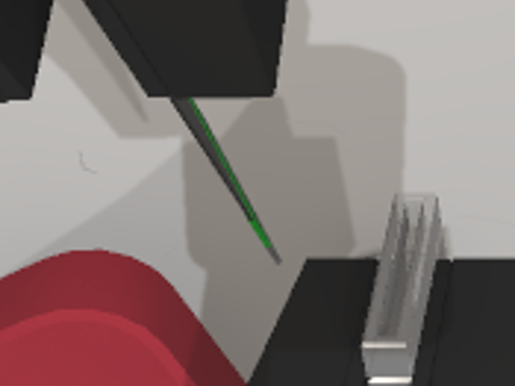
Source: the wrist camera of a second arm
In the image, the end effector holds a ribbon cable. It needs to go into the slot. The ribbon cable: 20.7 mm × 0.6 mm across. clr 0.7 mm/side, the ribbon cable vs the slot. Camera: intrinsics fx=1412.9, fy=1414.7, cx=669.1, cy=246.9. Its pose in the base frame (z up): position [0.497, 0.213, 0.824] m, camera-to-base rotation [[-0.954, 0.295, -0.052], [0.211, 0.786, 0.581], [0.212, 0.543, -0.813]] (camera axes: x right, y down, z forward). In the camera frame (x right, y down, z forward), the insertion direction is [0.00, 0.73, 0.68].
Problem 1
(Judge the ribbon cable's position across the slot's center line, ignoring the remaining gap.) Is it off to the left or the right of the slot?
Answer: left

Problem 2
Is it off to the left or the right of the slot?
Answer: left

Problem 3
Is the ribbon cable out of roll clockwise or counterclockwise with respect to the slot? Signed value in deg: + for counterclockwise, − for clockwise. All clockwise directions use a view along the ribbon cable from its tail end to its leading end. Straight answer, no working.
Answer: +31

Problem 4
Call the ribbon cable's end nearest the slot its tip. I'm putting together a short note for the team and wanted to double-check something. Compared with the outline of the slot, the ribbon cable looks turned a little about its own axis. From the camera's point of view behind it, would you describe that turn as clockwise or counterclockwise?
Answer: Counterclockwise

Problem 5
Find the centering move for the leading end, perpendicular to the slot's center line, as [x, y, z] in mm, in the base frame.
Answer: [-15.3, 3.7, 5.3]

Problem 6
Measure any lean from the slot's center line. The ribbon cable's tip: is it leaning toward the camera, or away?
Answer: away

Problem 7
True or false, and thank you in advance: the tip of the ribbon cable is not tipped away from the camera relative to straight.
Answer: False

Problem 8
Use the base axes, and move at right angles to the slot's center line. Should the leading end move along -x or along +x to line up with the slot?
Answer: -x

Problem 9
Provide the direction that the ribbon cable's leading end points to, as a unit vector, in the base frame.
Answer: [0.05, 0.87, -0.49]

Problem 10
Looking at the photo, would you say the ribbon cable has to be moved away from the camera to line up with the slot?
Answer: No

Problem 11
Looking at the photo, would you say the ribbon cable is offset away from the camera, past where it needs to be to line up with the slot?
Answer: Yes
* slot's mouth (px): [400, 263]
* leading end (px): [240, 190]
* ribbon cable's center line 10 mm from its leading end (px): [210, 144]
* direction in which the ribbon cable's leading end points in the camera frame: [0.03, 0.44, 0.90]
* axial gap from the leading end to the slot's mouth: 9.2 mm
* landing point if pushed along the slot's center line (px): [257, 252]
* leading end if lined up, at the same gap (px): [389, 201]
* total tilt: 21°
